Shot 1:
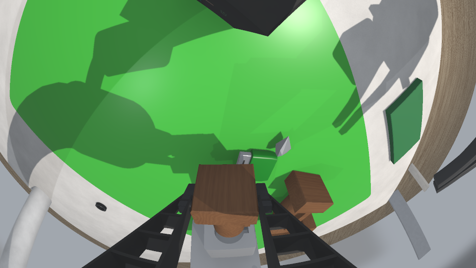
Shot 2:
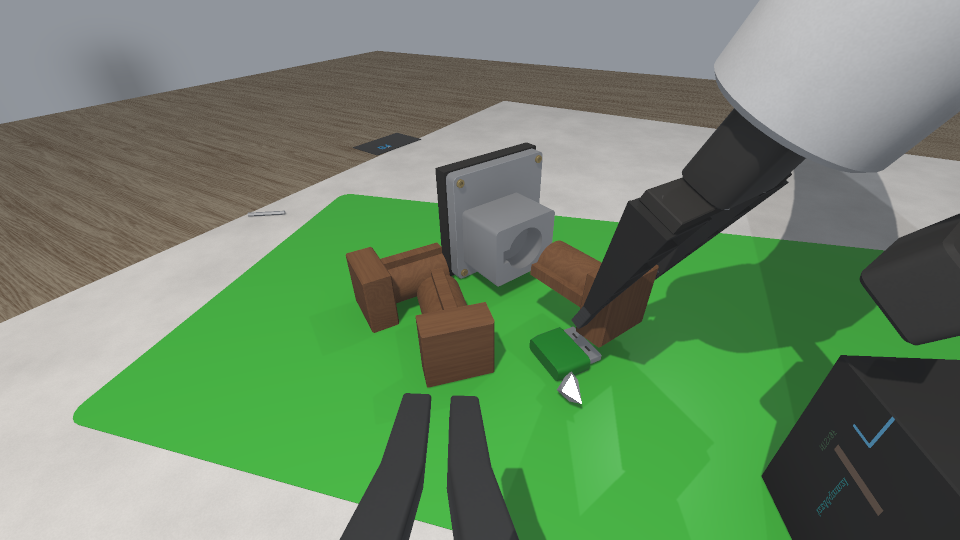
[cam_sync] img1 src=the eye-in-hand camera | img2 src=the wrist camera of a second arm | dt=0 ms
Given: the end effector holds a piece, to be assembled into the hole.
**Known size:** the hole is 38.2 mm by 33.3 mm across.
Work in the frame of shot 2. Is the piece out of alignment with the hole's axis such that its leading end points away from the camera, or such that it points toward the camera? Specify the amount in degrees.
0 degrees

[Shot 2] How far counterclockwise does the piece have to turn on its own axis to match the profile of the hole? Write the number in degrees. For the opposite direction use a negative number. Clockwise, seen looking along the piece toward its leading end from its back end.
4

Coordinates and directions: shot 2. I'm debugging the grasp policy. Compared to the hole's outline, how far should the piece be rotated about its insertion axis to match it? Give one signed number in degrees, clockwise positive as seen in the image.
-4°

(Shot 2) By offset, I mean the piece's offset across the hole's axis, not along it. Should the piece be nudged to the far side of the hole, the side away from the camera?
Yes

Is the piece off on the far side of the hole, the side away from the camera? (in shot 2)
No

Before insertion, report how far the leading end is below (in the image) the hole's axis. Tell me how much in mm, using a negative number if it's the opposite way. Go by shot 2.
-2.1

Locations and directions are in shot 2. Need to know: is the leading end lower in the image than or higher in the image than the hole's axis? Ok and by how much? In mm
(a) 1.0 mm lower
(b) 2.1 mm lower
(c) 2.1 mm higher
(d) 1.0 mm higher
c
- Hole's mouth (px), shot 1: (229, 230)
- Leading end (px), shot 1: (229, 223)
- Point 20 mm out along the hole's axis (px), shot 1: (228, 223)
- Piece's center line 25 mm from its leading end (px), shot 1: (227, 211)
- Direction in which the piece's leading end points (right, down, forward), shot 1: [0.00, 0.81, 0.59]
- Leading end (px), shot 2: (552, 260)
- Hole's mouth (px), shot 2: (525, 248)
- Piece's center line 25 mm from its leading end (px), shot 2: (579, 277)
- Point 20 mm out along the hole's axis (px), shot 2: (545, 260)
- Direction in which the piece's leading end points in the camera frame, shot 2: [-0.61, -0.44, 0.66]
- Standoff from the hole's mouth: 27.6 mm
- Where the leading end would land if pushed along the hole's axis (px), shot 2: (524, 244)
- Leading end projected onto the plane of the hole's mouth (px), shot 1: (230, 233)
